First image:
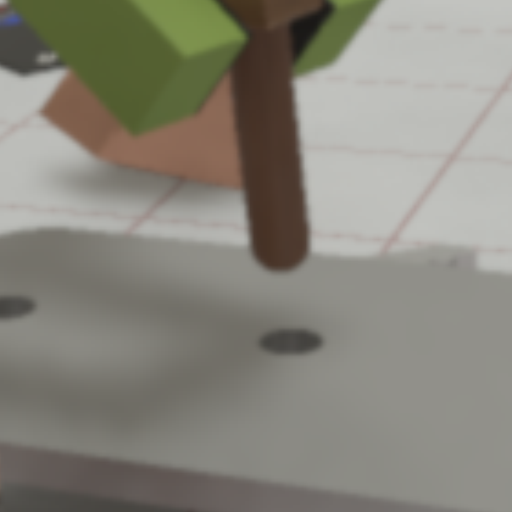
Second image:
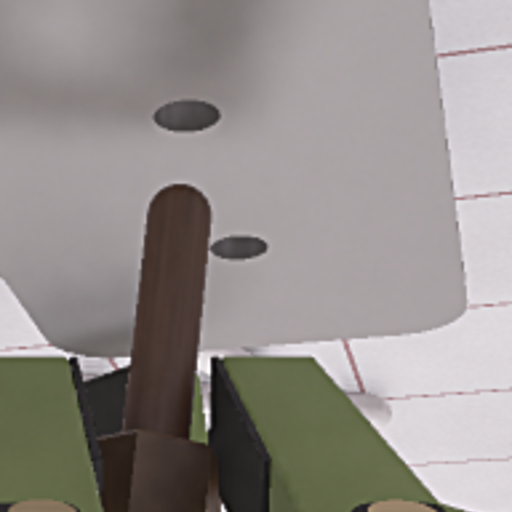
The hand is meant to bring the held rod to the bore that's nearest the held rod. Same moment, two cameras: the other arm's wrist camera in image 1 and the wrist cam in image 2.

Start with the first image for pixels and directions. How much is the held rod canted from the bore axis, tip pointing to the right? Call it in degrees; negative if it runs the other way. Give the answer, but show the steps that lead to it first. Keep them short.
Tip at x=283, y=269
20 mm back along its center line: x=262, y=82
If it were straight, that would be at x=278, y=75
The difference has a component of 16.4 px to the left
At about 10.48 px/mm, that's 16.4 / 10.48 = 1.6 mm
Its tail end leans asin(1.6 / 20) = 5° that way, so its tip points to the right
Answer: 5
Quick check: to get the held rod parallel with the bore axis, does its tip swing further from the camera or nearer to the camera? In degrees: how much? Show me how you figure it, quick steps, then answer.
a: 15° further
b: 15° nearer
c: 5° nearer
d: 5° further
If it were straight, the held rod would be seen about 68° from end-on
It's seen about 63° from end-on
Its tail end leans 68 - 63 = 5° nearer to the camera, so its tip points further from the camera
Answer: c
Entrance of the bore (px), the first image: x=291, y=341
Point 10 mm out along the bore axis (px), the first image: x=288, y=249
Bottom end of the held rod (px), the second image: x=182, y=187
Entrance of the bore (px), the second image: x=186, y=116
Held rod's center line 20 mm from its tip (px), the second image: x=161, y=377
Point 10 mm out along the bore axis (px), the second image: x=189, y=206
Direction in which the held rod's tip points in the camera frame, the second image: [0.15, -0.90, 0.41]
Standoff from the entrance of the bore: 8.1 mm
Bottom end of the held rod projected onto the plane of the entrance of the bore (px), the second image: x=180, y=115
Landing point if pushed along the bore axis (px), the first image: x=285, y=343
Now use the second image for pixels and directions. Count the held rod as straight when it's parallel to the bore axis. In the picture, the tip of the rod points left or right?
right
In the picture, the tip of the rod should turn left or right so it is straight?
left
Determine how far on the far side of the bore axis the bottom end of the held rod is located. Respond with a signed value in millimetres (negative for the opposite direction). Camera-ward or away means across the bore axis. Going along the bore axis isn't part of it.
-0.3
